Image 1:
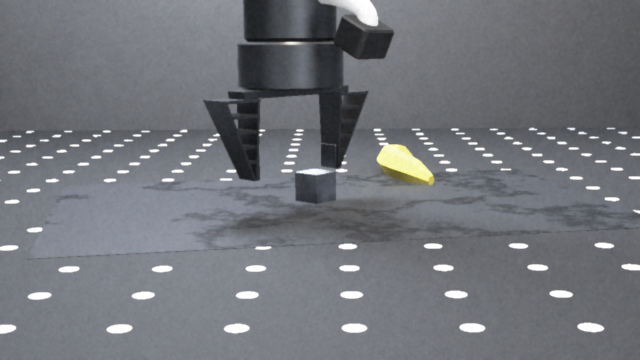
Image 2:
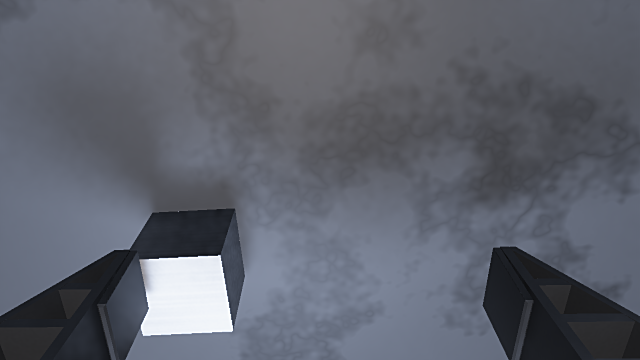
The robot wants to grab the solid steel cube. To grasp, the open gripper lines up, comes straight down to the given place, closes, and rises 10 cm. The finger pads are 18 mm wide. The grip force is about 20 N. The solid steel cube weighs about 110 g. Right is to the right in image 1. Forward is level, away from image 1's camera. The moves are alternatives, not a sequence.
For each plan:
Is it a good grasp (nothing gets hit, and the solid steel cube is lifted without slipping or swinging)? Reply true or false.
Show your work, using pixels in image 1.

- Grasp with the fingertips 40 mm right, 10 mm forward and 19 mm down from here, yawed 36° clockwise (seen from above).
Open fingertips: (290, 196) and (390, 192)
Their height above the table: 9 mm
Way in: clear.
The fingers overlap it by 16 mm from their tips.
They only catch its edge, so the first finger pushes it aside.
Answer: false

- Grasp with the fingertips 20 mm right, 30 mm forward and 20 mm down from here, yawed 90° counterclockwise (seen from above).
Open fingertips: (282, 185) and (353, 197)
Their height above the table: 8 mm
Way in: clear.
The fingers overlap it by 16 mm from their tips.
Width at the pads: 24 mm
Once gripped, the pads press on it head-on.
Weight: about 110 g
Center of mass: (315, 186), 0 mm horizontally from the middle of where it's gripped
The pads can hold that.
Answer: true

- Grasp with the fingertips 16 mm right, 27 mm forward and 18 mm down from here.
Open fingertips: (275, 195) and (346, 183)
Their height above the table: 10 mm
Way in: clear.
The fingers overlap it by 14 mm from their tips.
Width at the pads: 24 mm
Once gripped, the pads press on it head-on.
Weight: about 110 g
Center of mass: (315, 186), 1 mm horizontally from the middle of where it's gripped
The pads can hold that.
Answer: true

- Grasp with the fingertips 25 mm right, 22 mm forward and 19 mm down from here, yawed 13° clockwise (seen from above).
Open fingertips: (279, 196) and (364, 186)
Their height above the table: 9 mm
Way in: clear.
The fingers overlap it by 15 mm from their tips.
Width at the pads: 26 mm
Once gripped, the pads press on it about 5° from head-on.
Weight: about 110 g
Center of mass: (315, 186), 9 mm horizontally from the middle of where it's gripped
The pads can hold that.
Answer: true

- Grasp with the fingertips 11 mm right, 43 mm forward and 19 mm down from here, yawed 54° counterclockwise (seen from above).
Open fingertips: (300, 179) and (313, 195)
Their height above the table: 9 mm
Way in: clear.
The fingers overlap it by 15 mm from their tips.
Width at the pads: 33 mm
Once gripped, the pads press on it about 10° from head-on.
Weight: about 110 g
Center of mass: (315, 186), 5 mm horizontally from the middle of where it's gripped
The pads can hold that.
Answer: true

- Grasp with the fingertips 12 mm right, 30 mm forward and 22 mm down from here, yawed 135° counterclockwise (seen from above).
Open fingertips: (257, 194) and (356, 193)
Their height above the table: 6 mm
Way in: clear.
The fingers overlap it by 19 mm from their tips.
Width at the pads: 34 mm
Once gripped, the pads press on it head-on.
Weight: about 110 g
Center of mass: (315, 186), 0 mm horizontally from the middle of where it's gripped
The pads can hold that.
Answer: true

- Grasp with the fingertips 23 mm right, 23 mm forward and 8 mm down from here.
Open fingertips: (283, 184) and (355, 172)
Their height above the table: 20 mm
Way in: clear.
The fingers overlap it by 4 mm from their tips.
Width at the pads: 24 mm
Once gripped, the pads press on it head-on.
Weight: about 110 g
Center of mass: (315, 186), 7 mm horizontally from the middle of where it's gripped
The pads can hold that.
Answer: true
